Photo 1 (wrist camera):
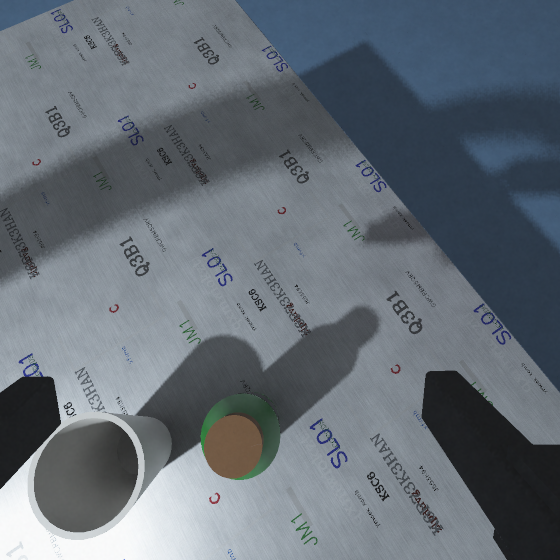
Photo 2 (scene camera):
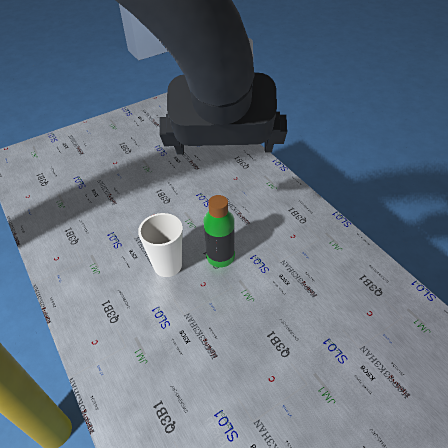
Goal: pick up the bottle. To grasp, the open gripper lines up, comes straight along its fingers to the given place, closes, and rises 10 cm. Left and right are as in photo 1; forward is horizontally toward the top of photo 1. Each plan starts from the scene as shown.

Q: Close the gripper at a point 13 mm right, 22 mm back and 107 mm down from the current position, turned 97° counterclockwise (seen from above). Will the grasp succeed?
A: No

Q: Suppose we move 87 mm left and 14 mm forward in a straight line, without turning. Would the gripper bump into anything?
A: No.

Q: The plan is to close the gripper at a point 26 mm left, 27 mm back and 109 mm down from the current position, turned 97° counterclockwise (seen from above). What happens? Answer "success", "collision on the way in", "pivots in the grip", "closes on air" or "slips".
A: success

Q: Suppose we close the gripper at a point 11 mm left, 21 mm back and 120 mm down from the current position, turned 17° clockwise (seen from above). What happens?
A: It's held firmly, and lifts cleanly.

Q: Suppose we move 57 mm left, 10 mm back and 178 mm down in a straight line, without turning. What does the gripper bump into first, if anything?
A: The cup
